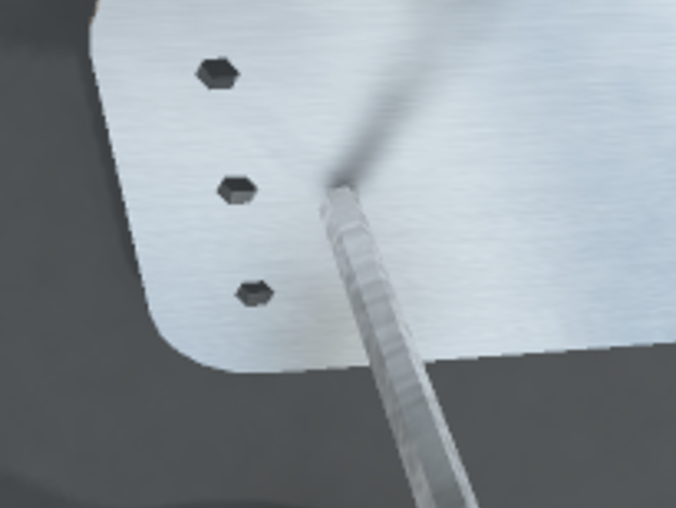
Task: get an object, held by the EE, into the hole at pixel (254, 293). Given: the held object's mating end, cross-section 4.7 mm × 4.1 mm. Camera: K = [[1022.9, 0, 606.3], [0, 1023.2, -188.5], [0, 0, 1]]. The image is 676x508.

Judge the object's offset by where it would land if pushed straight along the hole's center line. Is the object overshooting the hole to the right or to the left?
right
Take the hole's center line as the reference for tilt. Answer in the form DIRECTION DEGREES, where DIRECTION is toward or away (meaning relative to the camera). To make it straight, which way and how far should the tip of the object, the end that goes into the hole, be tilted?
toward 8.5
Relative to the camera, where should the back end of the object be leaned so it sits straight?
Away from the camera
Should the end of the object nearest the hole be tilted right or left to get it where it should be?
right
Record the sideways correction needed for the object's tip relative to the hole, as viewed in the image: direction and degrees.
Right, 19.5°
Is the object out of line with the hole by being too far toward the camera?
Yes
